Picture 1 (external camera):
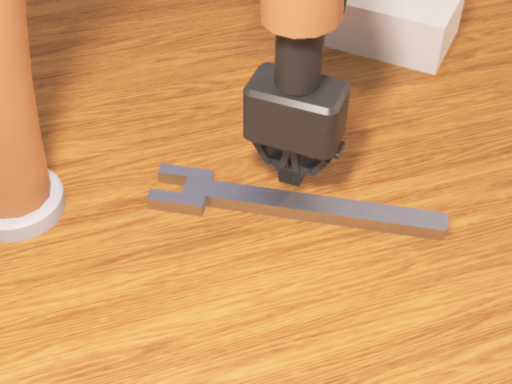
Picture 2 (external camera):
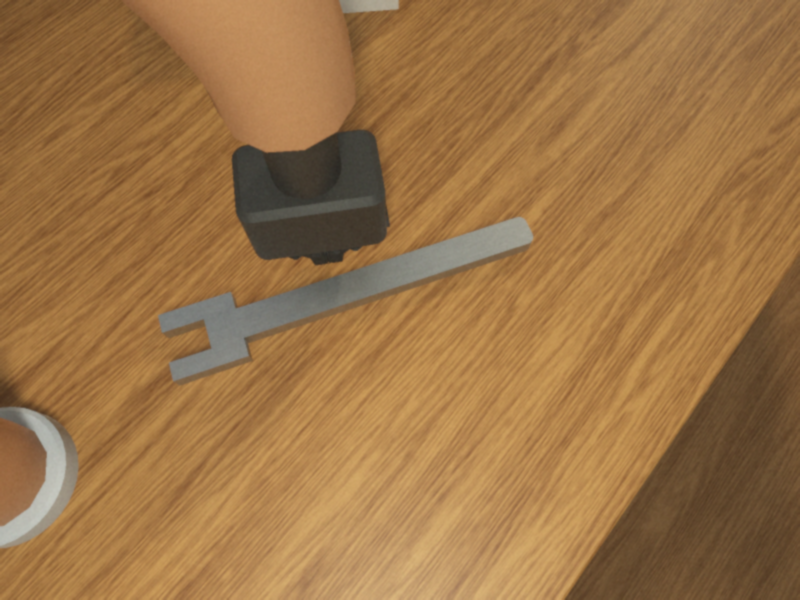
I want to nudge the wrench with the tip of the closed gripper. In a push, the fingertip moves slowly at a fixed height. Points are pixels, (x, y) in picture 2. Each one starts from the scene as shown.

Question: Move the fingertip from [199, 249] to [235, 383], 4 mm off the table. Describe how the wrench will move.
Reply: It slides, and turns counterclockwise by about 25° (seen from above).

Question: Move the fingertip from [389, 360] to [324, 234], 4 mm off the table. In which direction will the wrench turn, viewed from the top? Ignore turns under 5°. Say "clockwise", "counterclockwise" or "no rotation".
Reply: counterclockwise

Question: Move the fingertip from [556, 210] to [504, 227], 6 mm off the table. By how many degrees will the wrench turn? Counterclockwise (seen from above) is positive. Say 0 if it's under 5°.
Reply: 0
